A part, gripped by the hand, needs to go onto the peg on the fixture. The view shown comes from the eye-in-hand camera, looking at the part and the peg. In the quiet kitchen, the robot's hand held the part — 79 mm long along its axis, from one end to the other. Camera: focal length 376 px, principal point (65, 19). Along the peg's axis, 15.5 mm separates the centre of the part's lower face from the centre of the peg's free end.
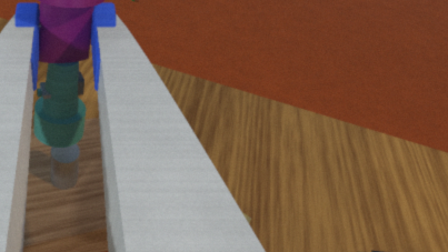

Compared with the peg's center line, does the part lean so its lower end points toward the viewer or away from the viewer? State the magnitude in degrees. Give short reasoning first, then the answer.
Lower end at (58, 130)
50 mm back along its center line: (65, 35)
If it were straight, that would be at (61, 44)
The difference has a component of 9.7 px away from the viewer
At about 1.41 px/mm, that's 9.7 / 1.41 = 6.9 mm
Its upper end leans asin(6.9 / 50) = 8° that way, so its lower end points toward the viewer
So: Toward, 8 degrees
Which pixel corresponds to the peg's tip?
(65, 150)
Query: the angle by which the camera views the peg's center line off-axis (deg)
39 degrees
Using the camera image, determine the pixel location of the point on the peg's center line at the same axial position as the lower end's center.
(66, 129)
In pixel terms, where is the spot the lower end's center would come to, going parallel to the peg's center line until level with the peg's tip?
(58, 151)
